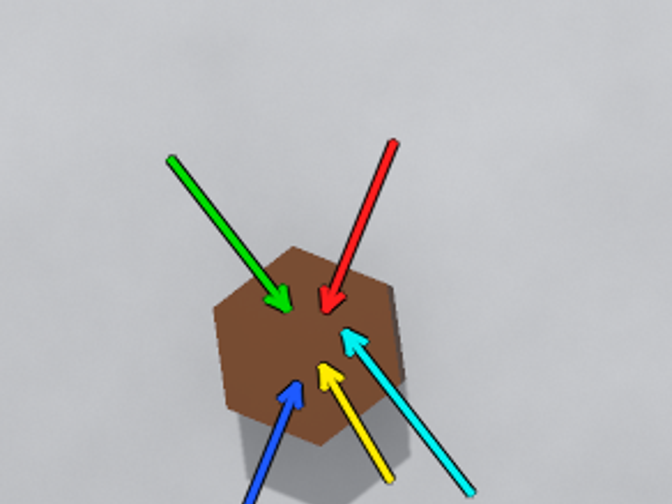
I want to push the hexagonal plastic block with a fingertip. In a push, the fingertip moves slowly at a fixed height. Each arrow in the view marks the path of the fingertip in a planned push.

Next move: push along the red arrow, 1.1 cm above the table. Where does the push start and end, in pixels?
From [393, 143] to [325, 309]

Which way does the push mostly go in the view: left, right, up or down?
down

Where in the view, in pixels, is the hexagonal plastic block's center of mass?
[313, 345]

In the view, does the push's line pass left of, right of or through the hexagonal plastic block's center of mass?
Through it

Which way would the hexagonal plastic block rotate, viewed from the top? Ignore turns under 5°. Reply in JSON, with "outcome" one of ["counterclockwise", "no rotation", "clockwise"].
{"outcome": "no rotation"}
